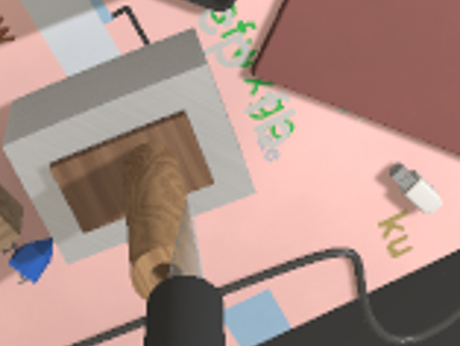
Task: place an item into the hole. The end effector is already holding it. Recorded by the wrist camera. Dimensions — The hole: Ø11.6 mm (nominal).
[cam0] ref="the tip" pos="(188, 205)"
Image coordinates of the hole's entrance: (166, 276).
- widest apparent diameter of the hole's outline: 34 px
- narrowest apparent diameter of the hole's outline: 28 px
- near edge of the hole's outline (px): (163, 262)
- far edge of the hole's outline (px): (168, 290)
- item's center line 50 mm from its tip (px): (185, 314)
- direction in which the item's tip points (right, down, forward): [-0.06, -0.60, 0.80]
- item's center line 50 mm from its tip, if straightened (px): (209, 308)
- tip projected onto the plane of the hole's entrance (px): (182, 177)

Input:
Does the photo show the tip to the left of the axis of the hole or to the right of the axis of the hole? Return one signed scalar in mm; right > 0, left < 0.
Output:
10

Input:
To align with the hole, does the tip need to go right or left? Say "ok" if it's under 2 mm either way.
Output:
left

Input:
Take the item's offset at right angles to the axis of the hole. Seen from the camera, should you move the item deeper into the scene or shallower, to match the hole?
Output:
Deeper

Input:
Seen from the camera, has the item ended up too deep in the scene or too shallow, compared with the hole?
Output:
Too shallow

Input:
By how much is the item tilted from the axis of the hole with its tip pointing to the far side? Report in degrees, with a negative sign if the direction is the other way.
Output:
-1
